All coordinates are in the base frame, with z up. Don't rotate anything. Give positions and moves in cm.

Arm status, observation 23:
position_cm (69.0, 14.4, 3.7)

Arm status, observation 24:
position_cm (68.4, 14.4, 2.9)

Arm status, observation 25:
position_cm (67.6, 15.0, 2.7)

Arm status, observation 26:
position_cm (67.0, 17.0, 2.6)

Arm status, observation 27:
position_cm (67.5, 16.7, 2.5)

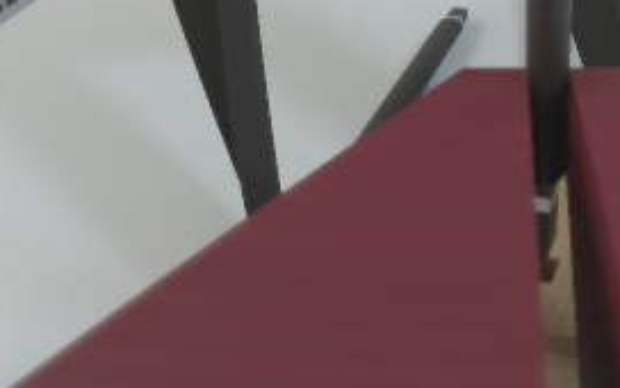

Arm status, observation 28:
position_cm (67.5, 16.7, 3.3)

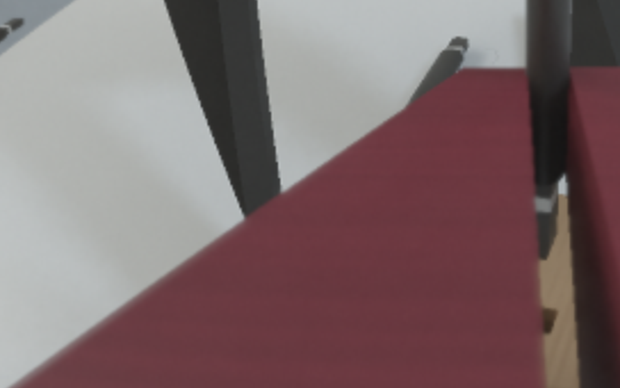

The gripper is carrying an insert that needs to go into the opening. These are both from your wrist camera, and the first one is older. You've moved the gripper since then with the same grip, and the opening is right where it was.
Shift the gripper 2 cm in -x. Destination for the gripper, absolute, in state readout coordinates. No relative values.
(65.5, 16.7, 3.3)
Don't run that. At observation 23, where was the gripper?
(69.0, 14.4, 3.7)
